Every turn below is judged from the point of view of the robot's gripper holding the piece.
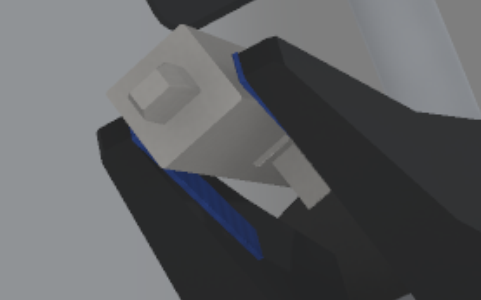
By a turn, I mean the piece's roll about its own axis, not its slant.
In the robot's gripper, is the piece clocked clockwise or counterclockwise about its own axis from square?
Clockwise
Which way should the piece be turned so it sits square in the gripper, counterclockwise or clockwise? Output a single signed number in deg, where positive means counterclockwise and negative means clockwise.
13.9
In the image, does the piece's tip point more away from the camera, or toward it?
Toward
